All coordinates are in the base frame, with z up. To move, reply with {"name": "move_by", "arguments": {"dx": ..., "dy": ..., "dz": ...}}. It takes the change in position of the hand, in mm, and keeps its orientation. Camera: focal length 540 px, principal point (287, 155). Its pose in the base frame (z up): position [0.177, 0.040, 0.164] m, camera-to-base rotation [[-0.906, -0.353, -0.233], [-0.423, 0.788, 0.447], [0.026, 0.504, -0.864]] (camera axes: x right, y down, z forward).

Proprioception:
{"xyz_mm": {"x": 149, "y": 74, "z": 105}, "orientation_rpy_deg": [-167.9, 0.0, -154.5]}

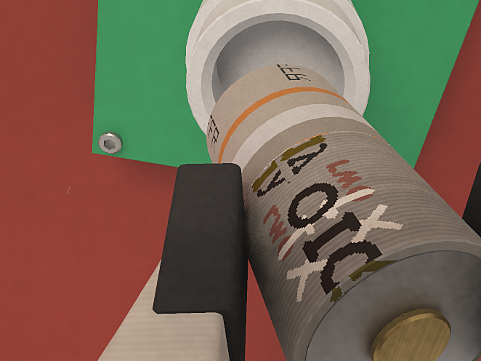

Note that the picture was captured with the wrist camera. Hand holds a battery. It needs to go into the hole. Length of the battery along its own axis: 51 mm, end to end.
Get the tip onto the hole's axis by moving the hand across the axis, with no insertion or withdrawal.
{"name": "move_by", "arguments": {"dx": 0, "dy": -2, "dz": 0}}
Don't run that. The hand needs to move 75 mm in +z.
{"name": "move_by", "arguments": {"dx": 0, "dy": 0, "dz": 75}}
